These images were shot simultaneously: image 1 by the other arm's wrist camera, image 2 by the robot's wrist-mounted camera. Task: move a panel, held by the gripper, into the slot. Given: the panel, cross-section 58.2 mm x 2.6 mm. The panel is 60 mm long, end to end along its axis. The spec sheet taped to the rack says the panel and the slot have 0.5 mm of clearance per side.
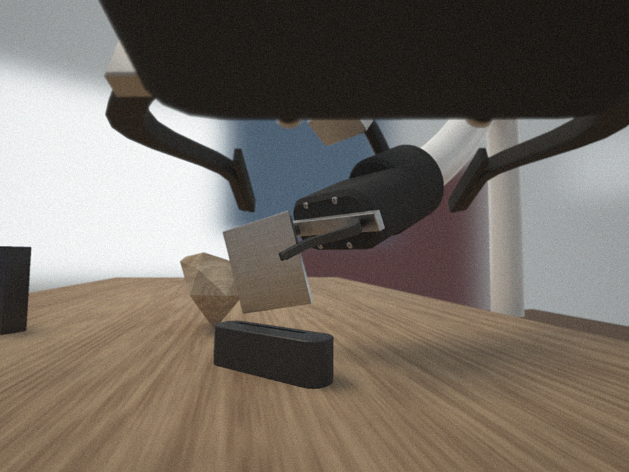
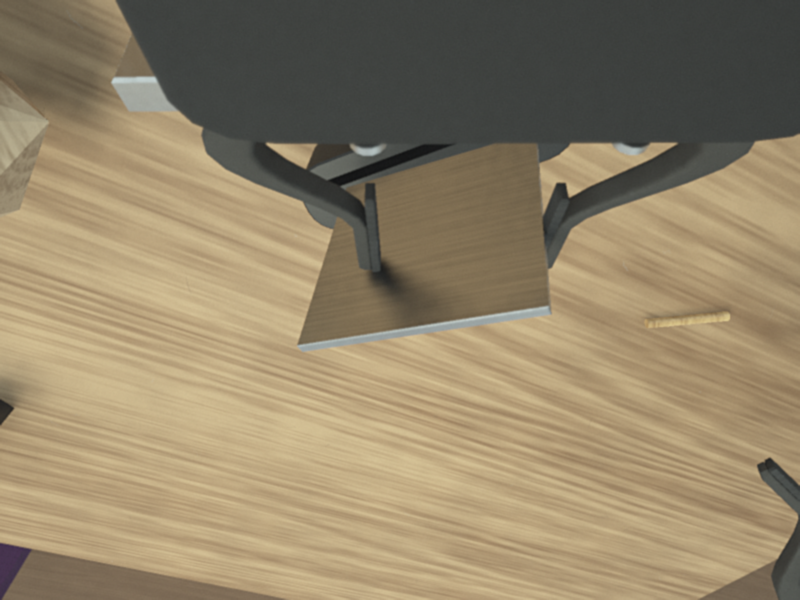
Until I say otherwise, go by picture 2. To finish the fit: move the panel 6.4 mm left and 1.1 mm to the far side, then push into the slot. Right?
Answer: No. Tilt the panel's rear end 8° right and 13° to the near side, pivoting on its leading end. Roll it 2° clockwise, as seen from its rear end. Then make that move, and slide it straight in.
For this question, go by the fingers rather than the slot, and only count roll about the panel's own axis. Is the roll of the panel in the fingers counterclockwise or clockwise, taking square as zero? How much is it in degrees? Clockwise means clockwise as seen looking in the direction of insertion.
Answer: counterclockwise, 24°
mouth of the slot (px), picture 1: (268, 327)
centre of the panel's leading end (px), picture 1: (276, 308)
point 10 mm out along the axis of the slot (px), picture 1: (269, 312)
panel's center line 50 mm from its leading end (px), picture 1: (257, 236)
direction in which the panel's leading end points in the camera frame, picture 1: [0.25, 0.97, -0.02]
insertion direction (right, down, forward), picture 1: [-0.01, 1.00, -0.07]
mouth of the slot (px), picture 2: (412, 154)
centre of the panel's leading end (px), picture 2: (435, 165)
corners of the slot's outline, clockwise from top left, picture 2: (326, 180), (503, 114), (506, 125), (330, 189)
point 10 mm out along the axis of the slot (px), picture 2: (413, 166)
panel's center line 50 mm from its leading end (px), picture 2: (416, 296)
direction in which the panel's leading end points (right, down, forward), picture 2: [0.13, -0.77, 0.63]
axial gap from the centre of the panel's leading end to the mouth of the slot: 13.3 mm
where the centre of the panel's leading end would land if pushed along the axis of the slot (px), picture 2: (433, 148)
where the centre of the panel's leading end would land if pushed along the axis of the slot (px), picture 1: (275, 328)
